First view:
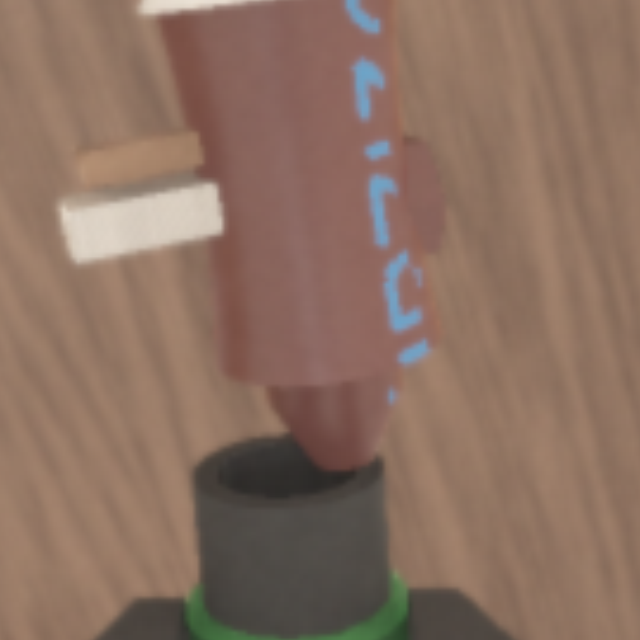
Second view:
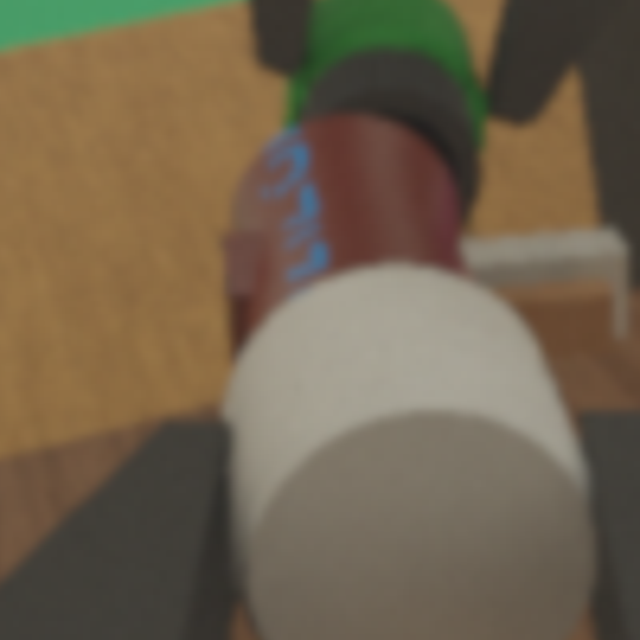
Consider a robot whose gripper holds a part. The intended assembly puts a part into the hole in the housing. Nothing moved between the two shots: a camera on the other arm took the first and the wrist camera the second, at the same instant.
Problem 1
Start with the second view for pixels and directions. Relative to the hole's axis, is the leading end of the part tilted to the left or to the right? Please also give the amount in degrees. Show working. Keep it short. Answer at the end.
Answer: Leading end at (332, 174)
50 mm back along its center line: (415, 534)
If it were straight, that would be at (335, 537)
The difference has a component of 80.0 px to the right
At about 18.06 px/mm, that's 80.0 / 18.06 = 4.4 mm
Its tail end leans asin(4.4 / 50) = 5° that way, so its leading end points to the left
So: left, 5°
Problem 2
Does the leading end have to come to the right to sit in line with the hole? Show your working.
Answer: Leading end at (332, 174), hole at (389, 176)
Gap along the axis ≈ 0.4 mm
Pushed straight in, it lands at (332, 172)
Its miss has a component of 56.9 px to the left
Scale that way ≈ 11.9 px/mm
Offset = 56.9 / 11.9 = 4.8 mm
So: yes
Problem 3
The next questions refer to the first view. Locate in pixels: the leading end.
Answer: (345, 457)
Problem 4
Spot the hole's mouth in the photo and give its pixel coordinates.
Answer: (287, 468)
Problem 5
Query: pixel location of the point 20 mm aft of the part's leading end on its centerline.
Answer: (309, 221)
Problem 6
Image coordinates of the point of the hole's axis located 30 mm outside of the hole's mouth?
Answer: (261, 101)
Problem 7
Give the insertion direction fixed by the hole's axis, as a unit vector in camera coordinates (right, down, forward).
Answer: [0.07, 0.98, 0.19]
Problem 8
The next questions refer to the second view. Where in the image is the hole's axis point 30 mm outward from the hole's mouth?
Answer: (405, 356)
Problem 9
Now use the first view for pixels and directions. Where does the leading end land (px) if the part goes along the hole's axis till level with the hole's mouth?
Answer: (345, 461)
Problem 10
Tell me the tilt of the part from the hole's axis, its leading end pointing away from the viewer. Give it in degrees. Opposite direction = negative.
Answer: 1
